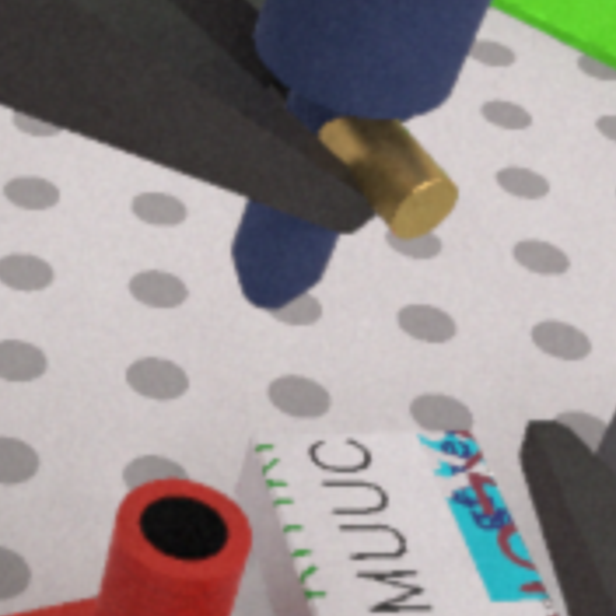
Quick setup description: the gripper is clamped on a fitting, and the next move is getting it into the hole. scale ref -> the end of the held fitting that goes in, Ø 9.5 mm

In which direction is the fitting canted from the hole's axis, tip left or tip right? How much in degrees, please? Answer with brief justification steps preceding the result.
Tip at (264, 293)
30 mm back along its center line: (359, 43)
If it were straight, that would be at (336, 30)
The difference has a component of 25.5 px right
At about 11.52 px/mm, that's 25.5 / 11.52 = 2.2 mm
Its top leans asin(2.2 / 30) = 4° that way, so its tip points left
Answer: left, 4°
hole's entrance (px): (184, 527)
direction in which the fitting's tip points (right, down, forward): [-0.15, 0.67, 0.72]
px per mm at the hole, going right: 8.9
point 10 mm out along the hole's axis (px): (200, 465)
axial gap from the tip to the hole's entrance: 34.8 mm
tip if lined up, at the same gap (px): (246, 290)
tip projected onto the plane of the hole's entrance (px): (200, 531)
